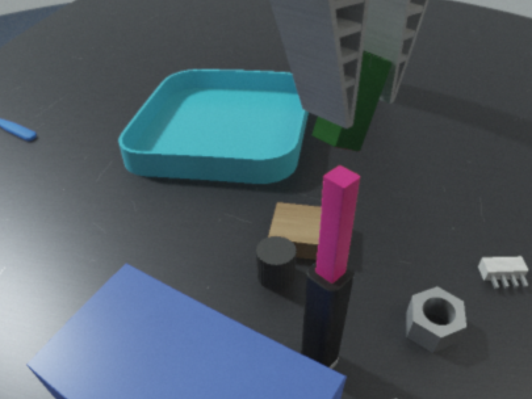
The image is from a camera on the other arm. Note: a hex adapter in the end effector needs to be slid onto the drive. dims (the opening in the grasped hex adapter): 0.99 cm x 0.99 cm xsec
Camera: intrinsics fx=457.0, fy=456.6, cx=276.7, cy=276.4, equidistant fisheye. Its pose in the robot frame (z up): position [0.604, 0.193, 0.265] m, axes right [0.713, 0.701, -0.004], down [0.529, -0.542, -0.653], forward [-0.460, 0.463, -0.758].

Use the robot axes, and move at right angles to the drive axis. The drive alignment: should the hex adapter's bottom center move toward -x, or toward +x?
+x

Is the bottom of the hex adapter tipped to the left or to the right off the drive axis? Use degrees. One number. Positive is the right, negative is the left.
-13

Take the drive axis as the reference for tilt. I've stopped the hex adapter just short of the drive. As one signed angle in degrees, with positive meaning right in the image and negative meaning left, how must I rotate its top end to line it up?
-13°

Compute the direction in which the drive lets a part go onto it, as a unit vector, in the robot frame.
[0.00, 0.00, -1.00]

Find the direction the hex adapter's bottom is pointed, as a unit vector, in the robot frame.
[-0.02, -0.37, -0.93]

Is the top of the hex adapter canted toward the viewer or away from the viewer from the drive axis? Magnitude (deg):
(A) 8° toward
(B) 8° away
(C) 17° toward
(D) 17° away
D

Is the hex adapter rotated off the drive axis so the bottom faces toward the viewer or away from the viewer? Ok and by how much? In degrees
Toward, 17°

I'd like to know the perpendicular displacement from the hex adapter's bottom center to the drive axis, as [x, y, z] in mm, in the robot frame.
[3.7, 0.1, 0.0]

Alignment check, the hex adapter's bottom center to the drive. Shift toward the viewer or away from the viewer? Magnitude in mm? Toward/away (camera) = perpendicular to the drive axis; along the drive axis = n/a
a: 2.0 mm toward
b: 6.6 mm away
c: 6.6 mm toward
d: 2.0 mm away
a

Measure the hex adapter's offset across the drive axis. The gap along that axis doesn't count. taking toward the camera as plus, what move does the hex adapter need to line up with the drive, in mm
+2.0 mm
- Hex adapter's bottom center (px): [336, 140]
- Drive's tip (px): [342, 176]
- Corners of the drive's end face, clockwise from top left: [323, 176], [339, 165], [360, 176], [344, 188]
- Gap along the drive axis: 13.3 mm
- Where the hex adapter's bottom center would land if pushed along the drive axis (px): [333, 172]
